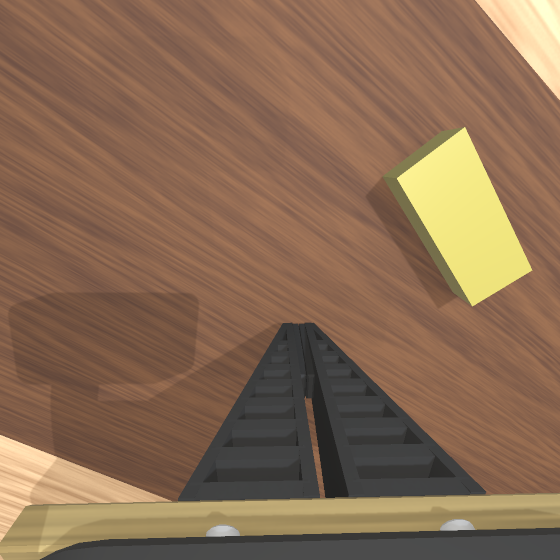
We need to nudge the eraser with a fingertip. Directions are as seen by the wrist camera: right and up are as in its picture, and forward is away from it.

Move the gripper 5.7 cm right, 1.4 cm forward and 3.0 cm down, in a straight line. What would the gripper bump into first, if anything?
Nothing

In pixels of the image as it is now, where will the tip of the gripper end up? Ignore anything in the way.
(429, 396)
